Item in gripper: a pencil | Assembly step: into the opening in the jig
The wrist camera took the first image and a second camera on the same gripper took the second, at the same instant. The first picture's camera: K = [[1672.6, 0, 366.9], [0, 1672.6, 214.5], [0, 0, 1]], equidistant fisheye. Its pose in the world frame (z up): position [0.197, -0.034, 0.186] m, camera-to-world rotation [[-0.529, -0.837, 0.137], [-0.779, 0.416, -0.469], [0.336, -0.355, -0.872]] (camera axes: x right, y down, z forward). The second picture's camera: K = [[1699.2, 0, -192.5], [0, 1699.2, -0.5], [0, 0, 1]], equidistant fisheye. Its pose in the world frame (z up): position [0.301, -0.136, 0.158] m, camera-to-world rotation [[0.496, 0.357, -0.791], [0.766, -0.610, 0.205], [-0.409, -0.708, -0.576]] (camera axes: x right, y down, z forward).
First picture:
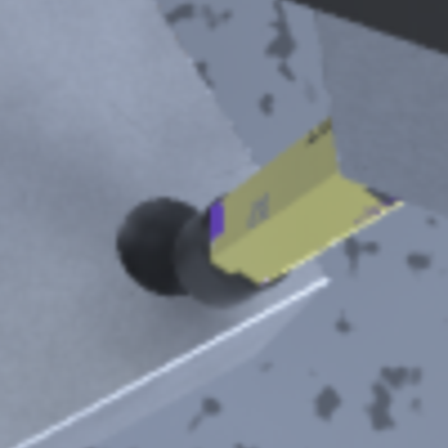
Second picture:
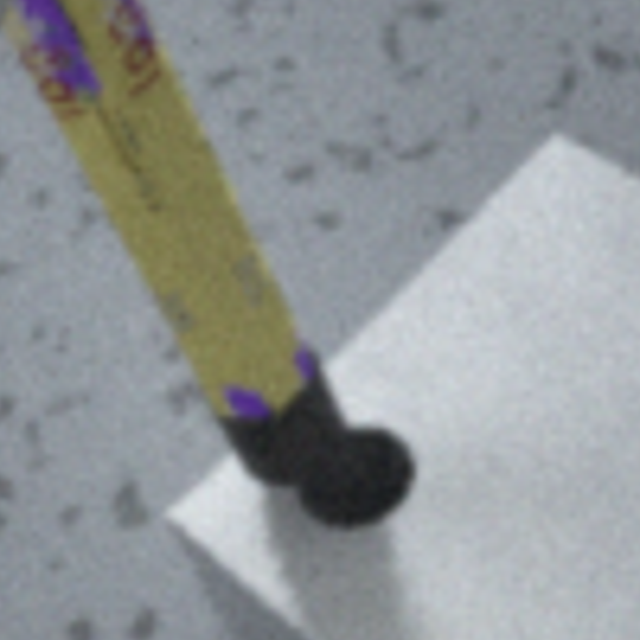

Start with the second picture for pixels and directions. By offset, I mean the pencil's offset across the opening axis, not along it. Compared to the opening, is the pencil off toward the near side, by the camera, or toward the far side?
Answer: Toward the far side, 2.8 mm.
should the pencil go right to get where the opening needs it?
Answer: yes
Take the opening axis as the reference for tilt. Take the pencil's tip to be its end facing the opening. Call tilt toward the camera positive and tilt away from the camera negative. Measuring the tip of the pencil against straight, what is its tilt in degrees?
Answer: +7°
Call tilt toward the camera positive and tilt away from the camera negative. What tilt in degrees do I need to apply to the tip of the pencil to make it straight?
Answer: -7°
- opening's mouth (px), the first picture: (168, 246)
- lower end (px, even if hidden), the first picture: (217, 261)
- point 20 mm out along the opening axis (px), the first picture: (218, 173)
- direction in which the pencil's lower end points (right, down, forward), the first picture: [-0.41, 0.24, 0.88]
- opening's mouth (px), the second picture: (355, 476)
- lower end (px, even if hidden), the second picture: (296, 447)
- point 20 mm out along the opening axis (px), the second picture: (312, 348)
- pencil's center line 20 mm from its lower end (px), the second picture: (223, 301)
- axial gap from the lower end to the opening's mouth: 3.6 mm
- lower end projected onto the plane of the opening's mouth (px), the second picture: (303, 467)
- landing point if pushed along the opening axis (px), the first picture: (208, 273)
